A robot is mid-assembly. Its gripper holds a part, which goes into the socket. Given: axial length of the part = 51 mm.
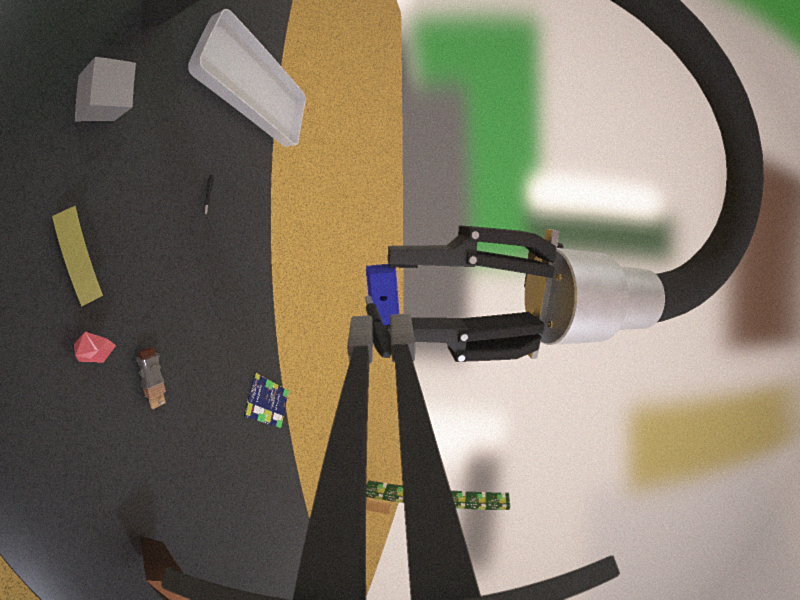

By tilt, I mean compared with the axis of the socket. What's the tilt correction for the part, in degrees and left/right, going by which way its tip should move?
9° right
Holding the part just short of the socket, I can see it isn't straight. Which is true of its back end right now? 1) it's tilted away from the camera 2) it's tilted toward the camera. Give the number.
1
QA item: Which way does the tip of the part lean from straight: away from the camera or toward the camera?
The tip leans 12° toward the camera.
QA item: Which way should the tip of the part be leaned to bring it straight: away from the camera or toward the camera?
The tip should be leaned 12° away from the camera.
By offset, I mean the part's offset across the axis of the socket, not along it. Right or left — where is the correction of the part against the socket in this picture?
Right
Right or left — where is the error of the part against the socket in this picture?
Left
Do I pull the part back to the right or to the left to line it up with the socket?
right
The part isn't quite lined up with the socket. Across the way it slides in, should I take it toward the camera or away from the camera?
away
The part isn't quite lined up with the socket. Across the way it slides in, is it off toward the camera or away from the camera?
toward
